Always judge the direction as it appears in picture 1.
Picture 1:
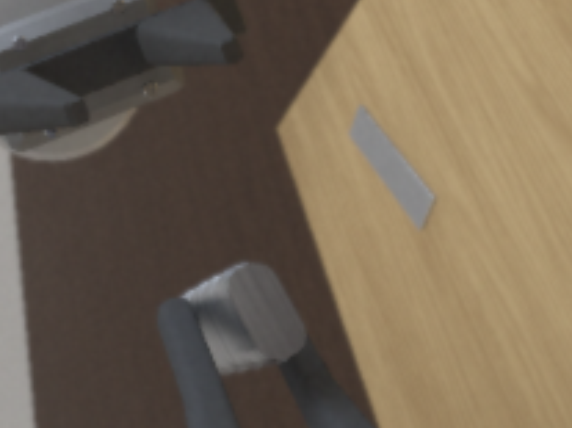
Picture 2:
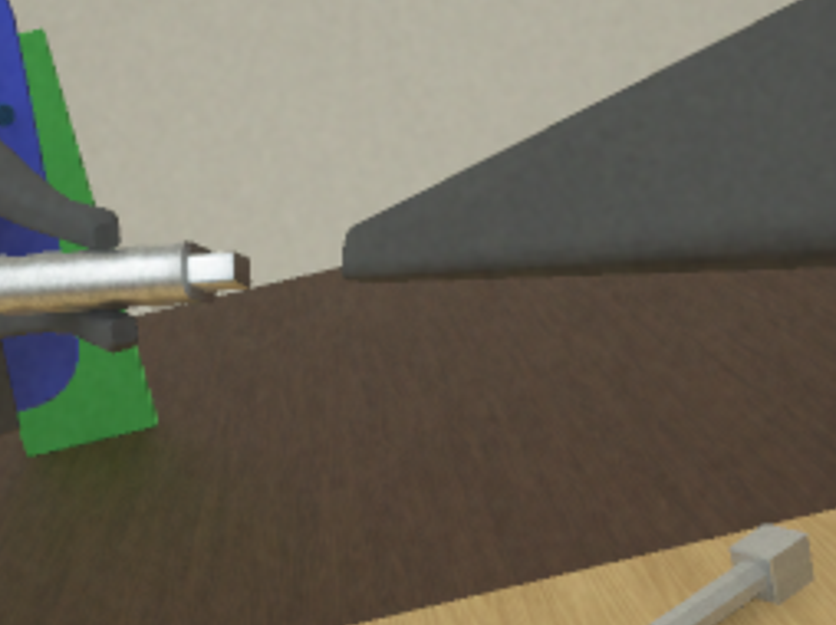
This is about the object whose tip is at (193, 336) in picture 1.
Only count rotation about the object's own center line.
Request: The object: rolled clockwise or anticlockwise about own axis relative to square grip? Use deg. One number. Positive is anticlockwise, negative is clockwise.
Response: 23
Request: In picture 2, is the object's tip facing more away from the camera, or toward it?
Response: Toward
